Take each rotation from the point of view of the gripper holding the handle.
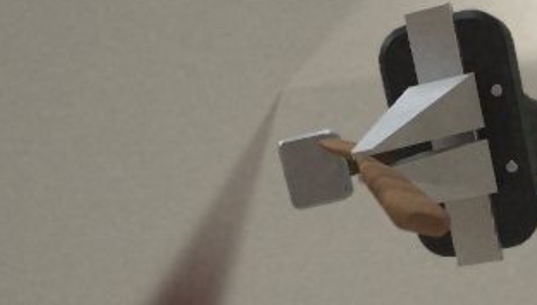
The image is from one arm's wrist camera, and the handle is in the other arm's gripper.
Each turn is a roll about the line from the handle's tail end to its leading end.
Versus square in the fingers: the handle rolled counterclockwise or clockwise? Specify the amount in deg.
26.3° counterclockwise
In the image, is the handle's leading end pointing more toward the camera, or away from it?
toward
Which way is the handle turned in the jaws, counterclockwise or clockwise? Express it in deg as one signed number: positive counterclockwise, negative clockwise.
26.3
